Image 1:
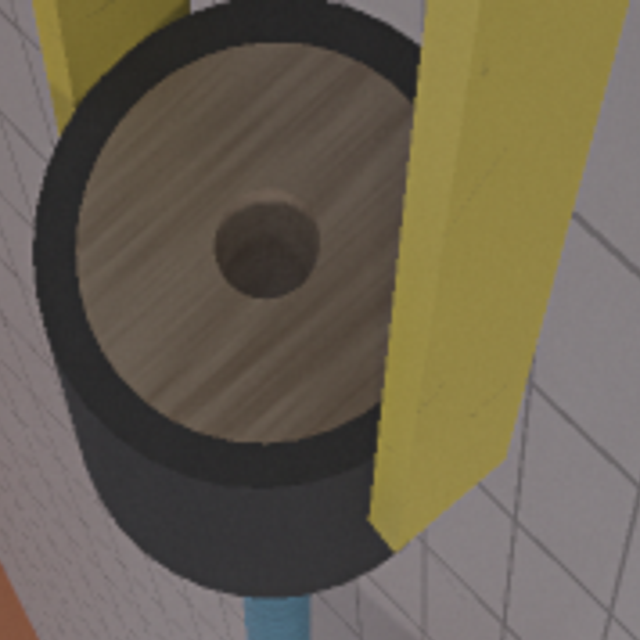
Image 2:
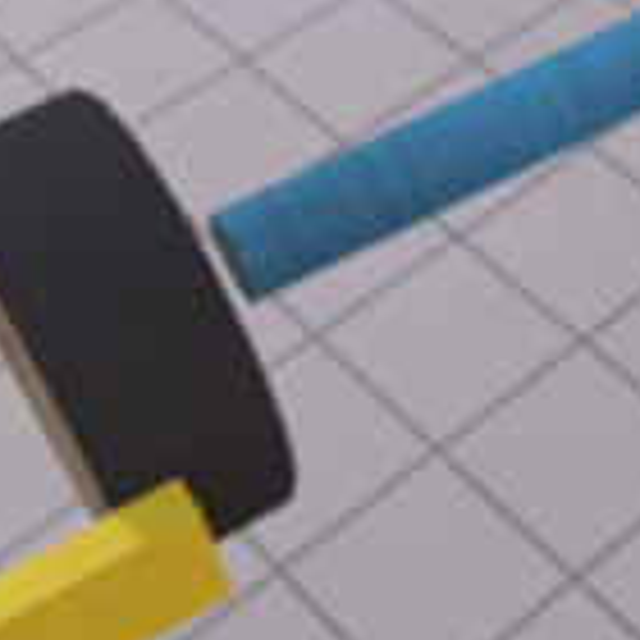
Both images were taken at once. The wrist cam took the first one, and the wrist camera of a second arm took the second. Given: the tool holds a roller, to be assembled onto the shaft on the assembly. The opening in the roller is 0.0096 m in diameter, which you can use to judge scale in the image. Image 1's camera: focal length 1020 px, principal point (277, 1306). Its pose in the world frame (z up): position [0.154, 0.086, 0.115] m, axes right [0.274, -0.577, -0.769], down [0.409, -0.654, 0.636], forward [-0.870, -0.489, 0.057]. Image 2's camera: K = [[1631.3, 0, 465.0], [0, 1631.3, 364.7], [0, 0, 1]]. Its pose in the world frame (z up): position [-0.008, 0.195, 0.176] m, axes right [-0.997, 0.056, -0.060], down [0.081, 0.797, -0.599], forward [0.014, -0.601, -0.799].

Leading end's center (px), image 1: (275, 396)
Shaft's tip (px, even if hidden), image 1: (269, 448)
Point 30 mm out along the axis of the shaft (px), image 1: (255, 161)
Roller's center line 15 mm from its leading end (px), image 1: (267, 256)
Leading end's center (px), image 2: (185, 297)
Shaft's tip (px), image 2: (231, 259)
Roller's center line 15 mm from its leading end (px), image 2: (38, 371)
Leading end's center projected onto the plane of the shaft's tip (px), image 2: (236, 272)
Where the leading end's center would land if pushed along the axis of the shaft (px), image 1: (276, 436)
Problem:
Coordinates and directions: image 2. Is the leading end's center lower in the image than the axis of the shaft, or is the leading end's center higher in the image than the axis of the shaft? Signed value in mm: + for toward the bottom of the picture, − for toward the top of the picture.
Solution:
1.3
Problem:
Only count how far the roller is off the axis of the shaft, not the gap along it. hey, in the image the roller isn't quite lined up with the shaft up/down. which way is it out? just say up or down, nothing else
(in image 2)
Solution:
down
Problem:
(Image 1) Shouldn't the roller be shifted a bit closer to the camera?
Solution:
Yes
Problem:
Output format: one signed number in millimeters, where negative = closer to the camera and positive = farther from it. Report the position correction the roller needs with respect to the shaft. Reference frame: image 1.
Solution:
-1.3
